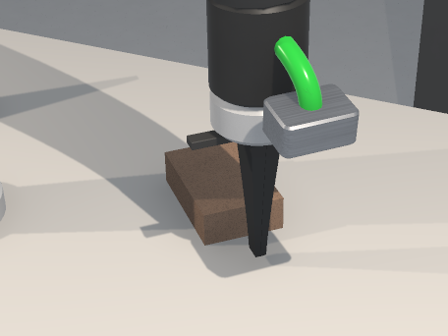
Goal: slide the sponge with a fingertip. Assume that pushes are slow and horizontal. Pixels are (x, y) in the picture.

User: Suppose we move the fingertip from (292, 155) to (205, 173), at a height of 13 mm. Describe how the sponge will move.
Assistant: It slides, and turns counterclockwise by about 30° (seen from above).
